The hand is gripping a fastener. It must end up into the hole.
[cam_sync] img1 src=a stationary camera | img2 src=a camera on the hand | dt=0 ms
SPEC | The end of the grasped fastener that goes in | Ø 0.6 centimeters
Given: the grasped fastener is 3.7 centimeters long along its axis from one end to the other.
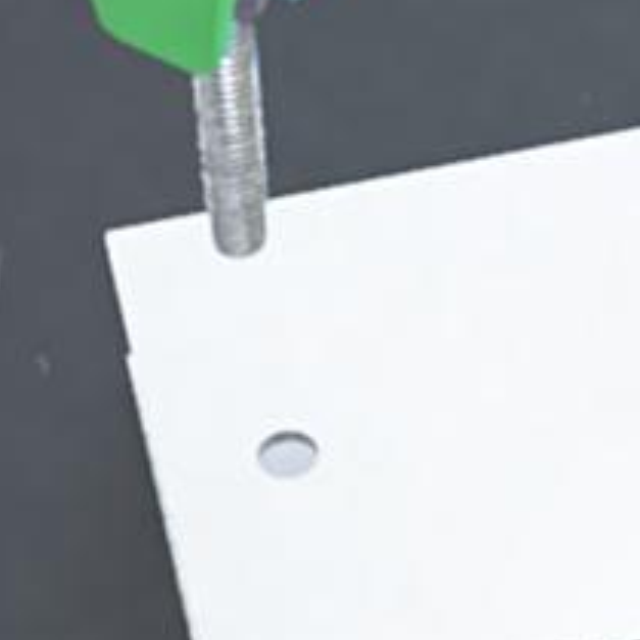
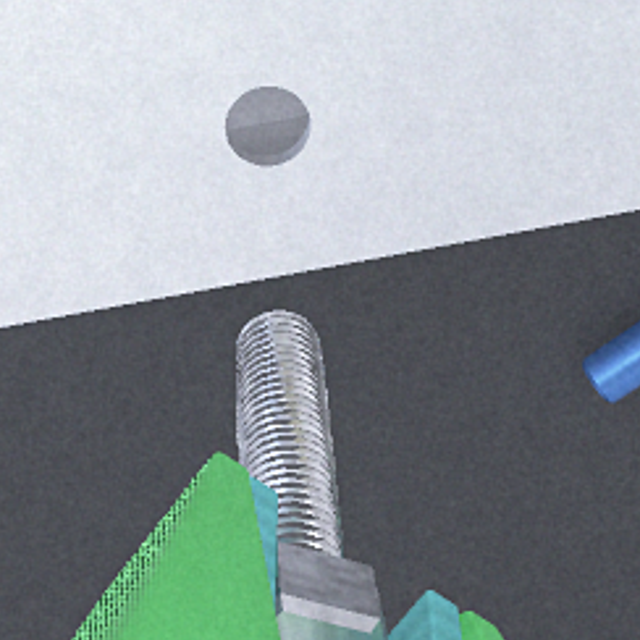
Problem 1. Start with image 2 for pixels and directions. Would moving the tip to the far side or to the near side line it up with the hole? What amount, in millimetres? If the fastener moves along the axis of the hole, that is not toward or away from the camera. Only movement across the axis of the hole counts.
Near side, 2.3 mm
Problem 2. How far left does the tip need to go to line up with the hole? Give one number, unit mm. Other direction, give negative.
-1.6
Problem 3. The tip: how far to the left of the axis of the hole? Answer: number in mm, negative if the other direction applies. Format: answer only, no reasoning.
+1.6
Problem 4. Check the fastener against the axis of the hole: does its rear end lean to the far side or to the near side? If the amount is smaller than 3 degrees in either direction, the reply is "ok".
ok
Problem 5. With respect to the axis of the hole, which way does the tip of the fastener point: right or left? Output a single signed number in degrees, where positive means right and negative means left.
+2
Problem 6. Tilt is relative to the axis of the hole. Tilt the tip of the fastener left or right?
Left
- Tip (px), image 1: [240, 240]
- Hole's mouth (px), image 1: [287, 454]
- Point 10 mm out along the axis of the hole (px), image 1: [281, 396]
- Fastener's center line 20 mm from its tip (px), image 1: [226, 89]
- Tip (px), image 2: [278, 346]
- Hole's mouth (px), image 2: [267, 126]
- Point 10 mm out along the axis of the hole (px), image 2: [275, 175]
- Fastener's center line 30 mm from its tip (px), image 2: [295, 601]
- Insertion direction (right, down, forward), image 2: [-0.06, -0.50, 0.86]
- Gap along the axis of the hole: 33.3 mm
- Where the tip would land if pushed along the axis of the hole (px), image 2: [252, 154]
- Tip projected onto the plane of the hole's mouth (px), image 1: [265, 447]
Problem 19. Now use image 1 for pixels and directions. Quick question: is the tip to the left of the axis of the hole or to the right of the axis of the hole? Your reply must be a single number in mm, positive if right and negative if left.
-2.4
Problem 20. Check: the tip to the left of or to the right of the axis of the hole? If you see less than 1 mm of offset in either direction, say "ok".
Left
